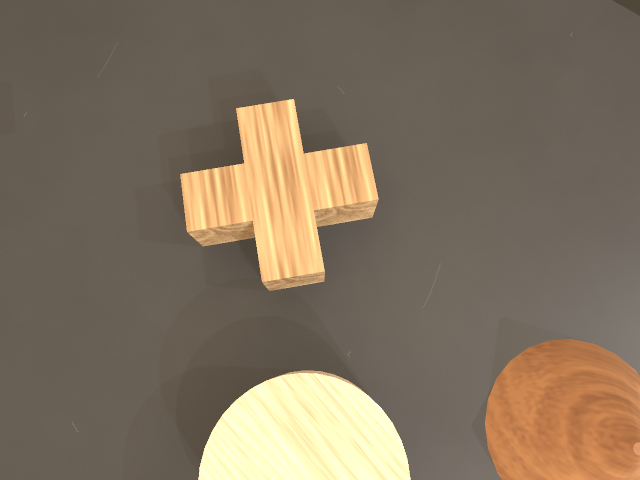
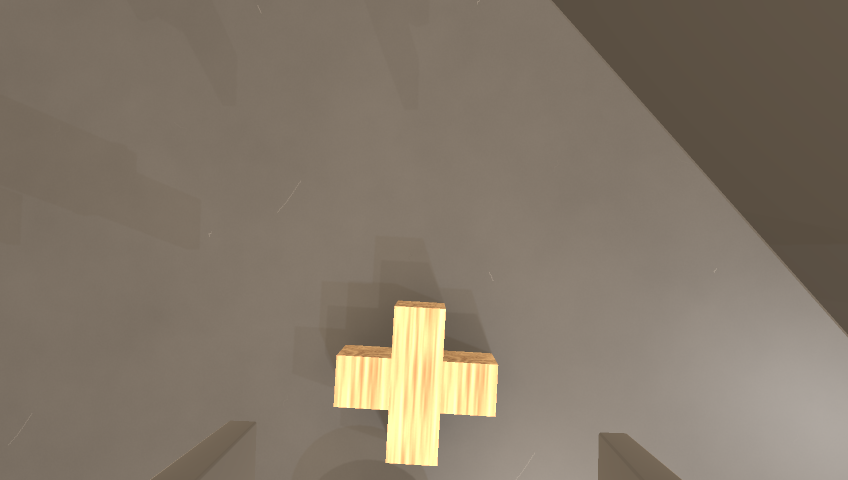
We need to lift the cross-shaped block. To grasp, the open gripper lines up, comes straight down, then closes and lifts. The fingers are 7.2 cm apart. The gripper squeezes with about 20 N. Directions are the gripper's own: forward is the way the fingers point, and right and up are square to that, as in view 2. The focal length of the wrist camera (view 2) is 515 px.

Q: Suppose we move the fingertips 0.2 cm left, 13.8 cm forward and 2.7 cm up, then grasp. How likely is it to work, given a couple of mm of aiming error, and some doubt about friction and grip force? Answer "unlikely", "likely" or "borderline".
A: likely
